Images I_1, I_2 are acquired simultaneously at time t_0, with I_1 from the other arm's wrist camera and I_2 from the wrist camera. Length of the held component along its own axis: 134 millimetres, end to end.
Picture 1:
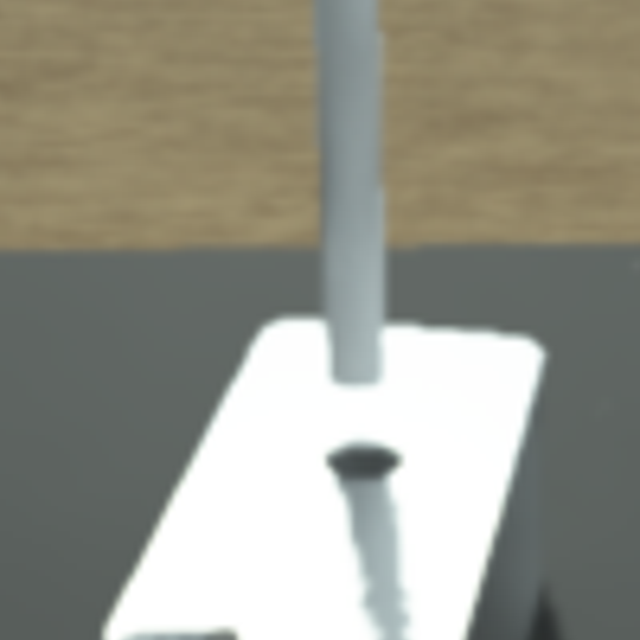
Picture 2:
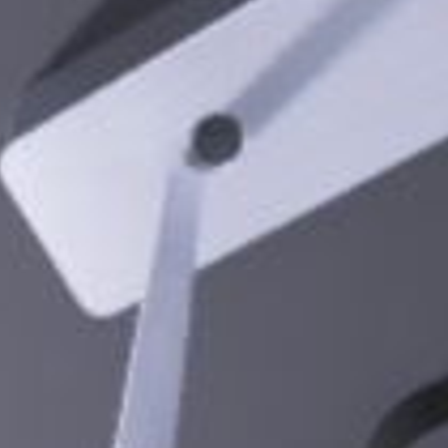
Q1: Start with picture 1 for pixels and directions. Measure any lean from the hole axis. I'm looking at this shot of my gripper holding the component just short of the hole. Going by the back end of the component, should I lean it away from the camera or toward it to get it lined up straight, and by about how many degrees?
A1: Toward the camera, 6.2°

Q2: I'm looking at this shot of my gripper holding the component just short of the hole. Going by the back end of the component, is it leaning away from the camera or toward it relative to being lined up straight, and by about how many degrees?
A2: Away from the camera, 6.2°

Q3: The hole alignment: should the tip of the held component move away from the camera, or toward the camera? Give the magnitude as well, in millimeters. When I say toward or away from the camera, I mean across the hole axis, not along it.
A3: toward, 10 mm

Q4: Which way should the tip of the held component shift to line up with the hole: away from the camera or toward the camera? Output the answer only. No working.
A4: toward
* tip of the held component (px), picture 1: [356, 381]
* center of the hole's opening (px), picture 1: [363, 459]
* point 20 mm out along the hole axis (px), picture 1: [358, 324]
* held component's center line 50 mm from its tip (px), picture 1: [346, 11]
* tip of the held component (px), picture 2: [184, 186]
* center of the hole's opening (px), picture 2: [217, 141]
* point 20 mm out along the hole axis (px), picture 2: [223, 173]
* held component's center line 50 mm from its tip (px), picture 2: [166, 300]
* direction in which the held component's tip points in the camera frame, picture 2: [0.09, -0.60, 0.79]
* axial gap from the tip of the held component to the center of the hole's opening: 7 mm
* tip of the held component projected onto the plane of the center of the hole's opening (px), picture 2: [182, 174]
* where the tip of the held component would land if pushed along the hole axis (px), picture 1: [358, 426]

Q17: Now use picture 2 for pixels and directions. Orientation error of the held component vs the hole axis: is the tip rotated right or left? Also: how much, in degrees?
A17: right, 5.8°

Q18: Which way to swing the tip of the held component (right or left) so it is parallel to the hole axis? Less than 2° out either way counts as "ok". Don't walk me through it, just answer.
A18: left

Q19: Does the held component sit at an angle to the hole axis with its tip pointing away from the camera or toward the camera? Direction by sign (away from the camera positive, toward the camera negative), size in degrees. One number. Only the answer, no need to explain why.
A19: -2.5

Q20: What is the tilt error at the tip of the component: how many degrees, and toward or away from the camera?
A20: 2.5° toward the camera

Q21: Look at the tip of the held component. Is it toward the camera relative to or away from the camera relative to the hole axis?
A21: away
